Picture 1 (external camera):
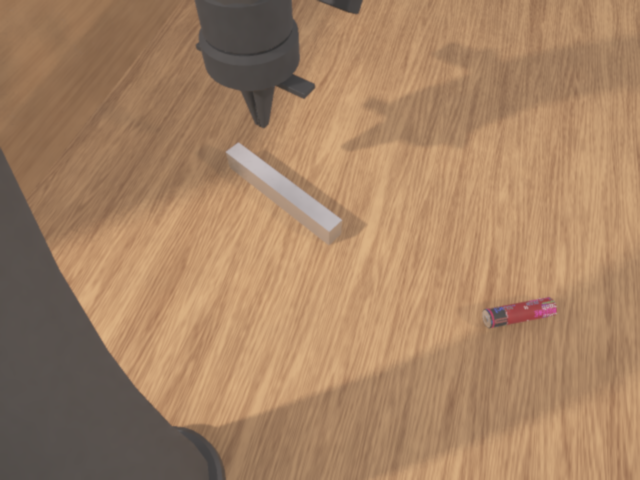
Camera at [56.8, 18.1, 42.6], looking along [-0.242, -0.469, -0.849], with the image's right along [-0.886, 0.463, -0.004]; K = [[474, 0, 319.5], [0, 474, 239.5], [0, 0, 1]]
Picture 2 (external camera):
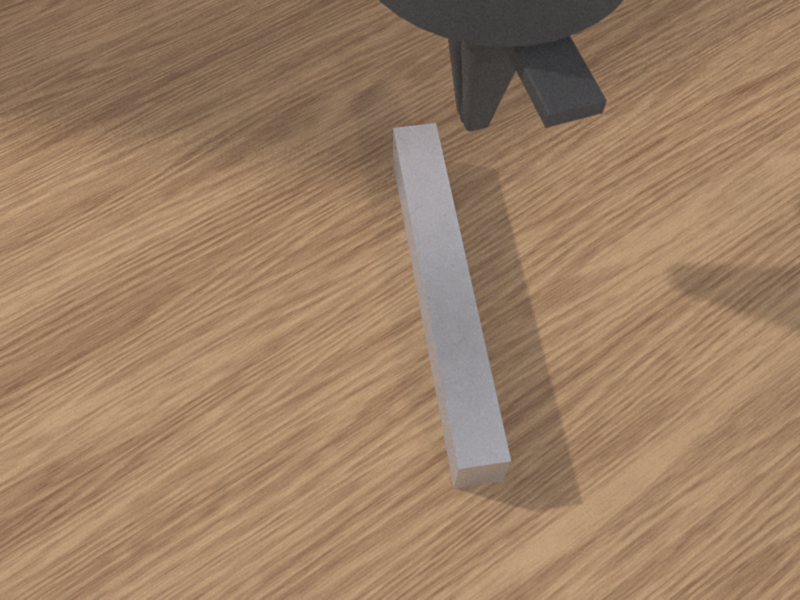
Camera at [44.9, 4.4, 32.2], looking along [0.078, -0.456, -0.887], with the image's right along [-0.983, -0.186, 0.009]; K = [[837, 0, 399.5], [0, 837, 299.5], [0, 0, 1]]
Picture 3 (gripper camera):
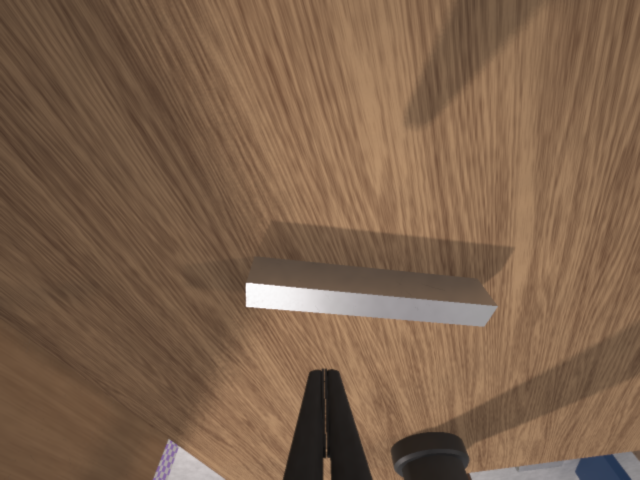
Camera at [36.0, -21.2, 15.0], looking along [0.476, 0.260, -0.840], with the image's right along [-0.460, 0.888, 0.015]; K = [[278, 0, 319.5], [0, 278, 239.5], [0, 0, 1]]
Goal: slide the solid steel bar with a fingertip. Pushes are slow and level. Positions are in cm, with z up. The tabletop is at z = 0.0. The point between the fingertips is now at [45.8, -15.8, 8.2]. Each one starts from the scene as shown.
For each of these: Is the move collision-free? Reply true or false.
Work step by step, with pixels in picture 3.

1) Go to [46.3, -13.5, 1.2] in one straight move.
Path of the gripper's tip: [324, 374] to [348, 287]
Height above the table: 8.2 cm to 1.2 cm
After 5.9 cm, a finger hits the solid steel bar at [345, 304].
Answer: false

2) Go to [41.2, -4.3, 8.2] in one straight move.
Path of the gripper's tip: [324, 374] to [595, 386]
Height above the table: 8.2 cm to 8.2 cm
Nothing is in the way.
Answer: true

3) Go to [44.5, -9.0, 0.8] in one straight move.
Path of the gripper's tip: [324, 374] to [417, 287]
Height above the table: 8.2 cm to 0.8 cm
After 7.6 cm, a finger hits the solid steel bar at [401, 307].
Answer: false
